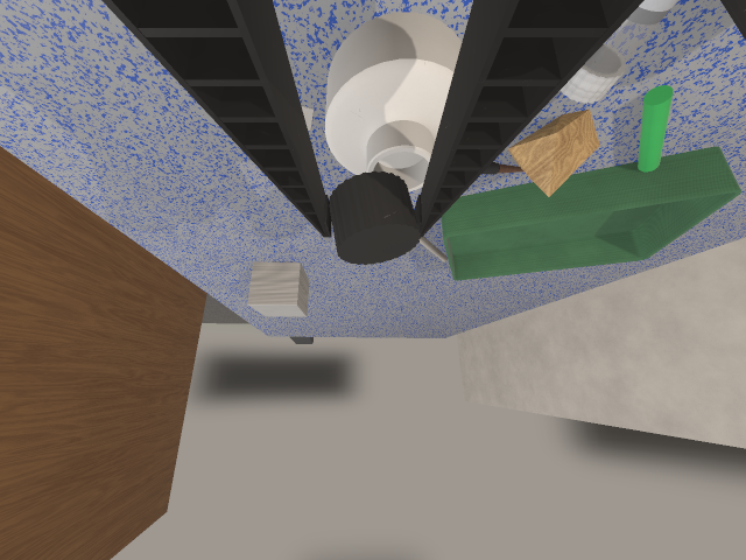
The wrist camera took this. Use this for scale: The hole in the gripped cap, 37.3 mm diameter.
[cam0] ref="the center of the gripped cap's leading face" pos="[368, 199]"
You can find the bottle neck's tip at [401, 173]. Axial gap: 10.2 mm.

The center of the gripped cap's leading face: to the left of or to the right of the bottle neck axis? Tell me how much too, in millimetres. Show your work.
Leading end at [368, 199], bottle neck at [401, 173]
Gap along the axis ≈ 10.2 mm
Pushed straight on, it lands at [368, 182]
Its miss has a component of 33.1 px to the left
Scale that way ≈ 1.91 px/mm
Offset = 33.1 / 1.91 = 17.3 mm
Final answer: 17.3 mm left
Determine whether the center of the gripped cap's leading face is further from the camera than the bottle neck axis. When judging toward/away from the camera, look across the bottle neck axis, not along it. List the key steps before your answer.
Leading end at [368, 199], bottle neck at [401, 173]
Gap along the axis ≈ 10.2 mm
Pushed straight on, it lands at [368, 182]
Its miss has a component of 8.5 px further from the camera
Scale that way ≈ 1.25 px/mm
Offset = 8.5 / 1.25 = 6.8 mm
Final answer: yes
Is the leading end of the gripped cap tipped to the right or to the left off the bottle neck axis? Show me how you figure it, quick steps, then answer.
Leading end at [368, 199]
20 mm back along its center line: [376, 232]
If it were straight, that would be at [368, 233]
The difference has a component of 7.4 px to the right
At about 1.99 px/mm, that's 7.4 / 1.99 = 3.7 mm
Its rear end leans asin(3.7 / 20) = 11° that way, so its leading end points to the left
Final answer: left
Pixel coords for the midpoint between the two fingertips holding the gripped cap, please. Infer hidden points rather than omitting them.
[372, 224]
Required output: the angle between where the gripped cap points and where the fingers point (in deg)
86
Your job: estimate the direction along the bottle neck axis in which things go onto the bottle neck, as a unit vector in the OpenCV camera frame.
[-0.01, -0.95, 0.32]
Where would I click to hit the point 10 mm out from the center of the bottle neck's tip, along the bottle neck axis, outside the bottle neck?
[402, 189]
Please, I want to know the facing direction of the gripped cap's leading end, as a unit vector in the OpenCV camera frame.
[-0.19, -0.93, 0.32]
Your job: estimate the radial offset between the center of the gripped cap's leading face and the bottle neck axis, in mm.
18.6
